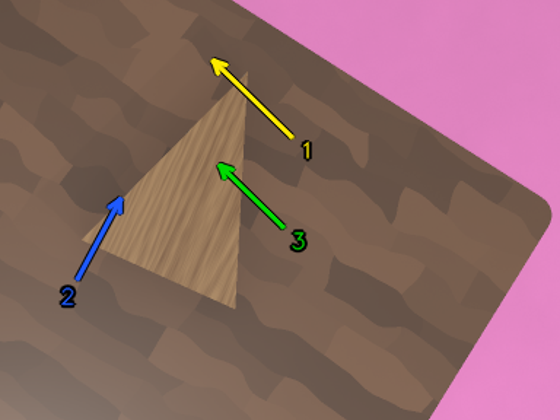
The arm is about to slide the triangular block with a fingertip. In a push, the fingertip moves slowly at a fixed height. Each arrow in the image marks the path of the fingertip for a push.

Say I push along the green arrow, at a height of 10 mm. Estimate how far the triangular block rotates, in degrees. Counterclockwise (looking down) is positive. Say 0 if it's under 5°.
25
